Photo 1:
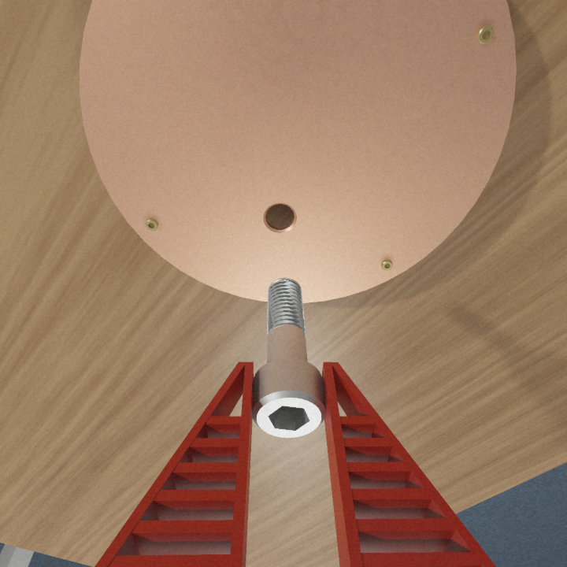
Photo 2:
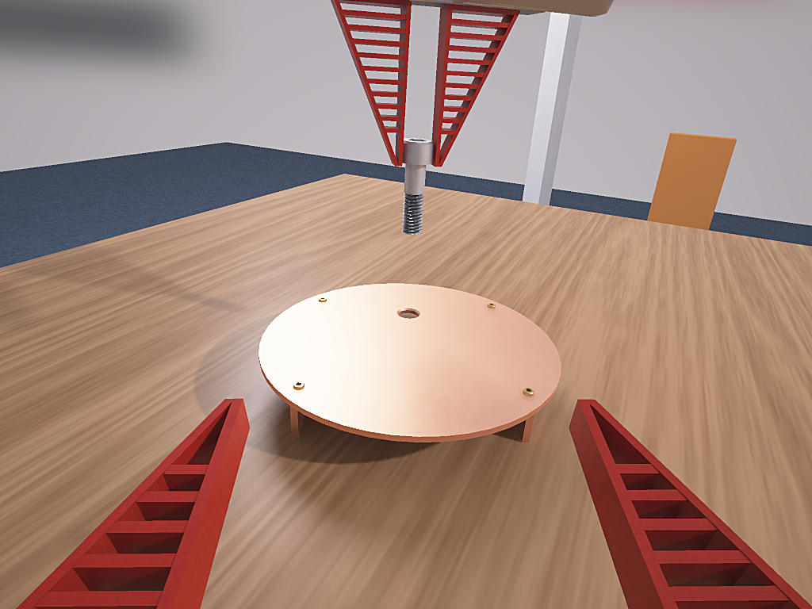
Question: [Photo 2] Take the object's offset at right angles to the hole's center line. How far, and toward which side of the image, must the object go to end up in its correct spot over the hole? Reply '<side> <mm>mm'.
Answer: right 1.0mm
